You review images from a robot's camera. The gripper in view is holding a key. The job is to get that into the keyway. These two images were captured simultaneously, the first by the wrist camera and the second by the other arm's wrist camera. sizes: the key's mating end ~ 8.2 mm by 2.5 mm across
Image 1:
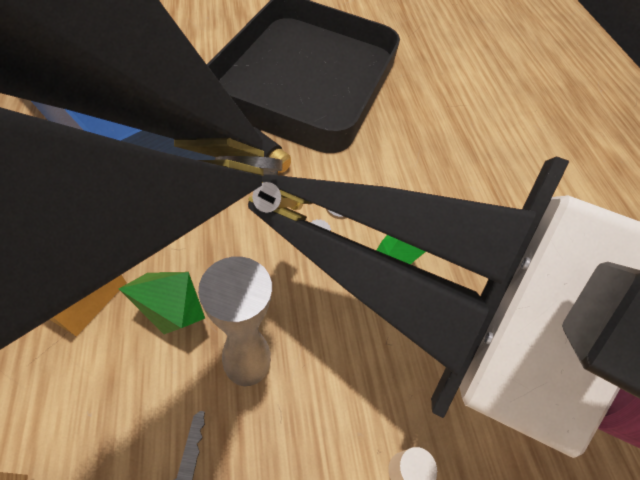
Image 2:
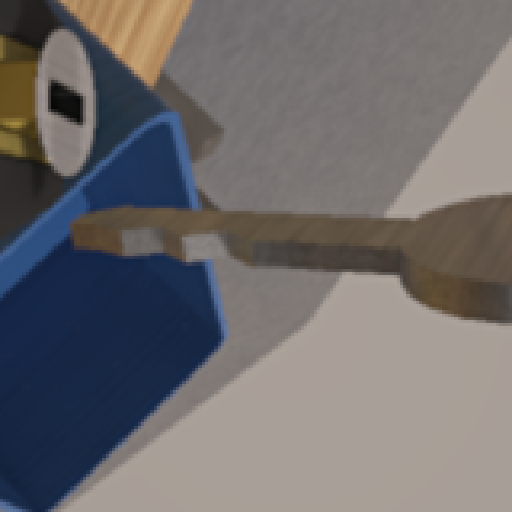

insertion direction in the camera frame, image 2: [-0.97, -0.03, 0.23]

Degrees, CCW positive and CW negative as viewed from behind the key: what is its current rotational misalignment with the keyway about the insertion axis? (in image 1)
25°
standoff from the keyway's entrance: 1 mm
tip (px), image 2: (78, 230)
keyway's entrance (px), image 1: (266, 197)

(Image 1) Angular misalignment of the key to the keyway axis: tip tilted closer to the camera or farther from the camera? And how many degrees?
farther, 8 degrees
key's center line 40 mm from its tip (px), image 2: (478, 250)
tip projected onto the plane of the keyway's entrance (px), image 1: (275, 172)
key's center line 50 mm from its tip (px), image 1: (245, 163)
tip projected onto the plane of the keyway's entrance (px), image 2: (66, 230)
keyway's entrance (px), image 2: (66, 103)

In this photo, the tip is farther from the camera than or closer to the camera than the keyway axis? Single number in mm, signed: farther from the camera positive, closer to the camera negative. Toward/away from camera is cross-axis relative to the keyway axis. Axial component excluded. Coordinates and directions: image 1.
-3

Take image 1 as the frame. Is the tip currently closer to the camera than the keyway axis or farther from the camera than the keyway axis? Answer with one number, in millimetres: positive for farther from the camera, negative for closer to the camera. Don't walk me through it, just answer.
-3
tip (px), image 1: (274, 172)
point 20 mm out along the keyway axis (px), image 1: (250, 196)
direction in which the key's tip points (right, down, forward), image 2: [-0.93, -0.07, 0.35]
